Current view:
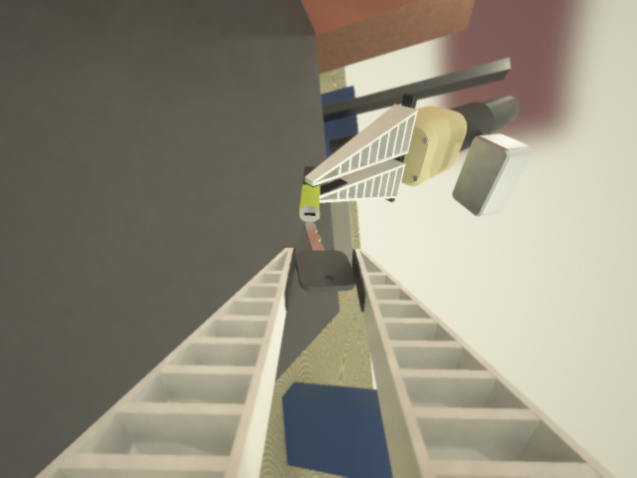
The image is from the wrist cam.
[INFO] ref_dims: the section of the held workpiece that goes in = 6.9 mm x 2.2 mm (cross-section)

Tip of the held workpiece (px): [309, 223]
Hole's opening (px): [309, 214]
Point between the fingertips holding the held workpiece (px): [324, 256]
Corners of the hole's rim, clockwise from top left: [303, 212], [315, 212], [315, 215], [303, 215]
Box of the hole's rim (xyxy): [303, 212, 315, 215]
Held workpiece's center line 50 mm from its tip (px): [327, 278]
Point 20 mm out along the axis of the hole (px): [308, 234]
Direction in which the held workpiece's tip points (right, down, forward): [-0.20, -0.56, 0.81]
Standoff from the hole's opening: 7.0 mm
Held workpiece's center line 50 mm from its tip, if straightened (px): [305, 286]
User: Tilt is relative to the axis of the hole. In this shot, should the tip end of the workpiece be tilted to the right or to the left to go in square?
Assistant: It should be tilted to the right.
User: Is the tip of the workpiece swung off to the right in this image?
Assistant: No.
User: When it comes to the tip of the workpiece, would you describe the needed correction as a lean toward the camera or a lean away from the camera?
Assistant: Toward
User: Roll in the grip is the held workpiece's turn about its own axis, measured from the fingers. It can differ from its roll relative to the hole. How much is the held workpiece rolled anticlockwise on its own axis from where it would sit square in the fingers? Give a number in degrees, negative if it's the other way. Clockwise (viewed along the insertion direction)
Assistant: -7
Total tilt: 13 degrees
